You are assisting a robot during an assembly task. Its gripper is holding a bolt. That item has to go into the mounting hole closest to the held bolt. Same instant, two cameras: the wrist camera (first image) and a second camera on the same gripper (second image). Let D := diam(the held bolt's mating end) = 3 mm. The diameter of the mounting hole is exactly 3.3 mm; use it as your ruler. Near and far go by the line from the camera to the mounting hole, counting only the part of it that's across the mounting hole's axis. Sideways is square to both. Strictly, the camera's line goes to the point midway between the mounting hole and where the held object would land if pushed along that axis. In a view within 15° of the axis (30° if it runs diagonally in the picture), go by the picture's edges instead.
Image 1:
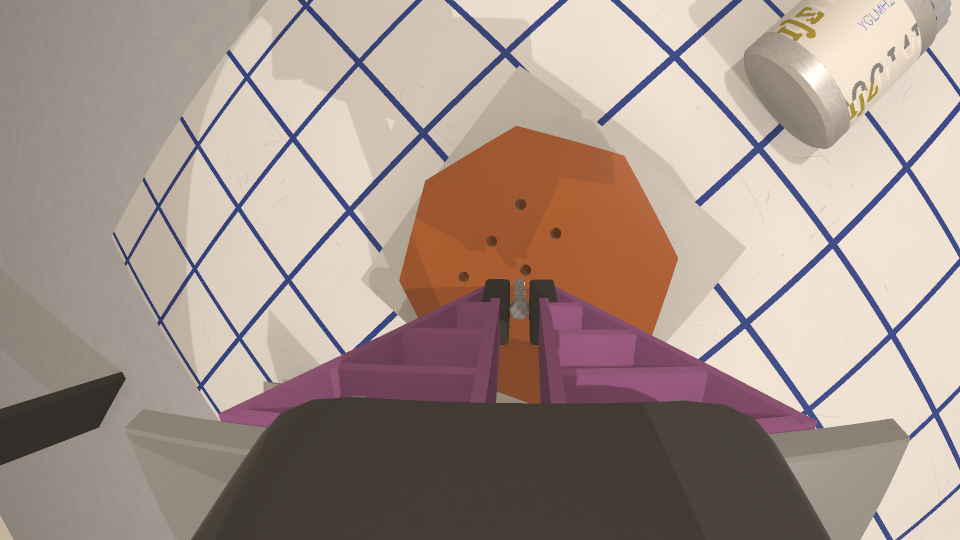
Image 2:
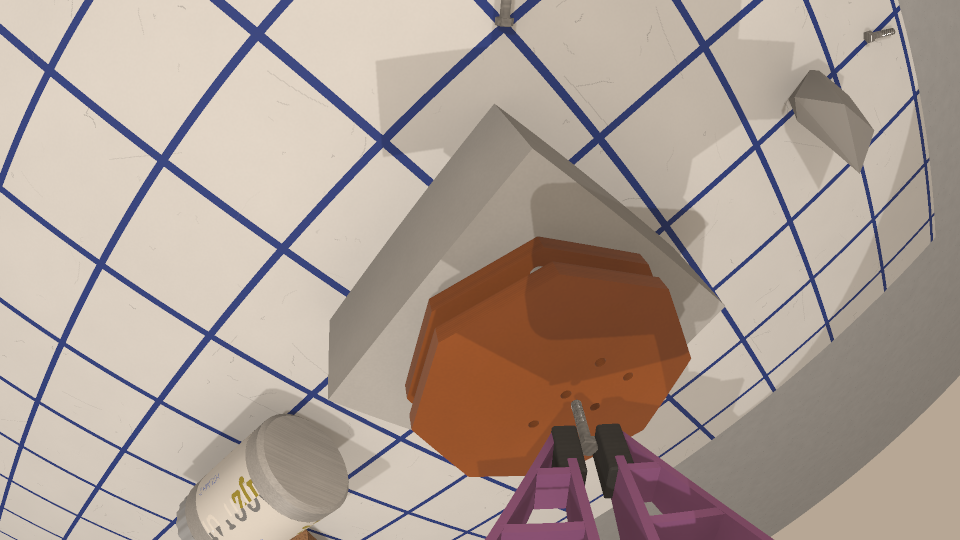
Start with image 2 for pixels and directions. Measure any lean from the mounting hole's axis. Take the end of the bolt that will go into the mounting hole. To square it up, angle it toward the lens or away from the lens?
Toward the lens
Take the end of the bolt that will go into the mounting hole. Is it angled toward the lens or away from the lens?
Away from the lens
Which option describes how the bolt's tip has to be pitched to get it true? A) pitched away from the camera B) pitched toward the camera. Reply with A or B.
B
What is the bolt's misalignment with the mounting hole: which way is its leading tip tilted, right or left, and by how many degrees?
Right, 5 degrees
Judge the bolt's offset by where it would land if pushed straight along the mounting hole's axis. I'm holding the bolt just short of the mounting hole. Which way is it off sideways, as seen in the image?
Right.
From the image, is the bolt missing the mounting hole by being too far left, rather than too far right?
No
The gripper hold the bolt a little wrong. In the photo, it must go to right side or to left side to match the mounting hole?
Left side
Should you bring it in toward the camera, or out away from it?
Out away from it
